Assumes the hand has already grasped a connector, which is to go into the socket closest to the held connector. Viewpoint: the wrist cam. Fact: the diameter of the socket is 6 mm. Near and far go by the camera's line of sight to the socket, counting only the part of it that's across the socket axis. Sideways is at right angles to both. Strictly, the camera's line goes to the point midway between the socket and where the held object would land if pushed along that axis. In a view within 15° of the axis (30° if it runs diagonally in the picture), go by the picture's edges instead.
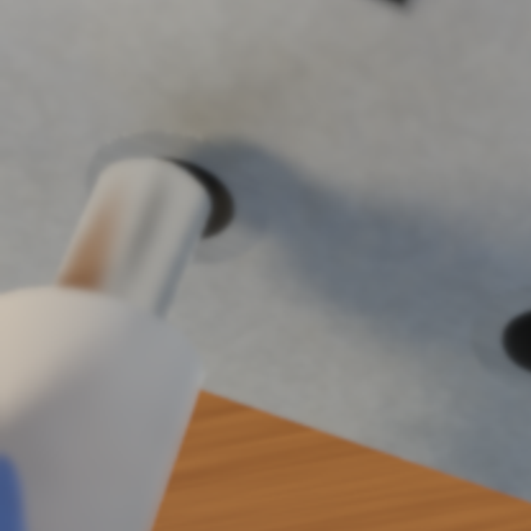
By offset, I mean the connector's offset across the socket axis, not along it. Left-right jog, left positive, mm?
-1.2 mm
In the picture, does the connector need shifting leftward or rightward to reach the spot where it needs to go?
It needs shifting rightward.
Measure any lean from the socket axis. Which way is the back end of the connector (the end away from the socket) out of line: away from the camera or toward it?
Away from the camera
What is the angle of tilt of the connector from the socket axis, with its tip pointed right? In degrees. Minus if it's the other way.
-3
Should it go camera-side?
No.
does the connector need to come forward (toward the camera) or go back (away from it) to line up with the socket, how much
back, 3.7 mm
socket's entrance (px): [178, 199]
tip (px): [160, 183]
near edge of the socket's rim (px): [195, 163]
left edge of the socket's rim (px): [123, 177]
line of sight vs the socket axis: 44 degrees
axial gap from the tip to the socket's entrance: 3.1 mm
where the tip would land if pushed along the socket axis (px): [177, 146]
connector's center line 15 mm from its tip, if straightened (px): [59, 390]
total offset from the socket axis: 3.9 mm
